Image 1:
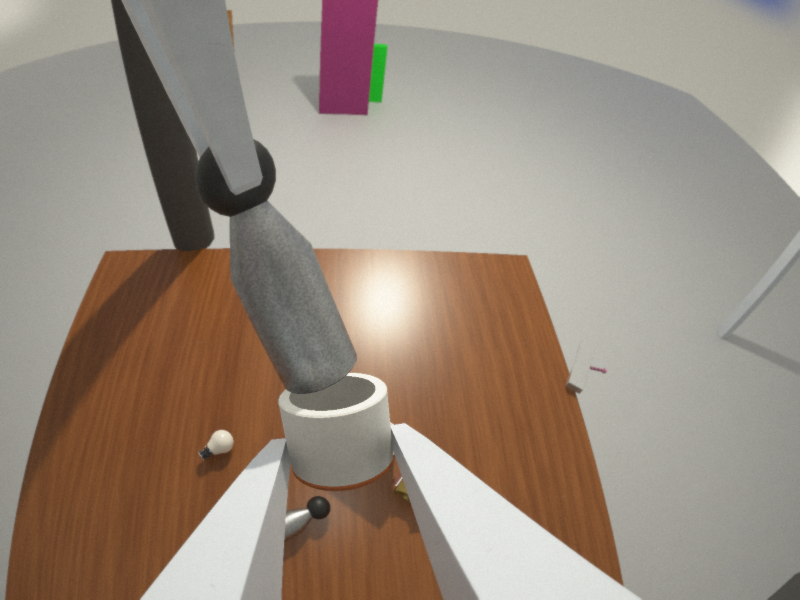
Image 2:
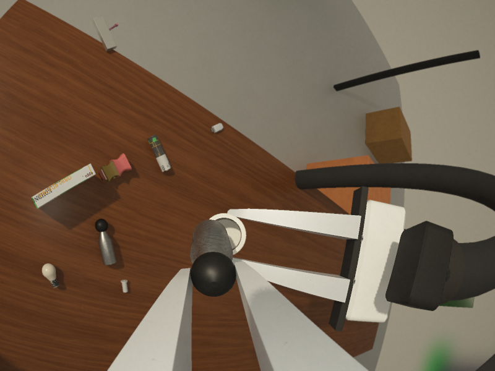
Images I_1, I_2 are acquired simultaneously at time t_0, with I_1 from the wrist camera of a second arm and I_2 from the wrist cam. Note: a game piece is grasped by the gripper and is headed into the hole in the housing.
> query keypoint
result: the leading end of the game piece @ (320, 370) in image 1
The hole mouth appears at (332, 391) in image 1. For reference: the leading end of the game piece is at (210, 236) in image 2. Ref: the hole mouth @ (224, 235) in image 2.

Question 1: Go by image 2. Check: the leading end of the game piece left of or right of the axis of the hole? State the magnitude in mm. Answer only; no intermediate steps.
Left, 10 mm
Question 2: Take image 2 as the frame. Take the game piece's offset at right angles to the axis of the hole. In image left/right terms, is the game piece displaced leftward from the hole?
Yes
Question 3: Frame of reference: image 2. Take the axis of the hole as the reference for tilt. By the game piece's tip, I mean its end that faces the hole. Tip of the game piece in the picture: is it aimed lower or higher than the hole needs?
higher
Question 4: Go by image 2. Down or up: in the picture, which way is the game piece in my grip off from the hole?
down
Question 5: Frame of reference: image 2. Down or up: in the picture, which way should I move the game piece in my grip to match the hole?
up
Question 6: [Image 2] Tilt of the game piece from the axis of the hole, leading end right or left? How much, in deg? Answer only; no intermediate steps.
Left, 6°
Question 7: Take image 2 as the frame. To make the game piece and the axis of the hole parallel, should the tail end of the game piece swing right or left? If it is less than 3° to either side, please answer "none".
Left
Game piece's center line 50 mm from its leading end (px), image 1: (250, 214)
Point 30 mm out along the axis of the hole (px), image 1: (319, 287)
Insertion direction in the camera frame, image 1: [0.08, 0.98, 0.20]
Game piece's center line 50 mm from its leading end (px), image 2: (212, 264)
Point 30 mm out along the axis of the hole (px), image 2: (222, 234)
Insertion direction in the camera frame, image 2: [-0.05, 0.18, 0.98]
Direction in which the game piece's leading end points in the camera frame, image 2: [-0.15, -0.12, 0.98]
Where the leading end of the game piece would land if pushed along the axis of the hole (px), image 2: (210, 236)
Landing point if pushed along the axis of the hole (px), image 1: (321, 381)
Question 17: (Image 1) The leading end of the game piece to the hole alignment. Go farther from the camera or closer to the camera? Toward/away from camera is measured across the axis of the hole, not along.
Closer
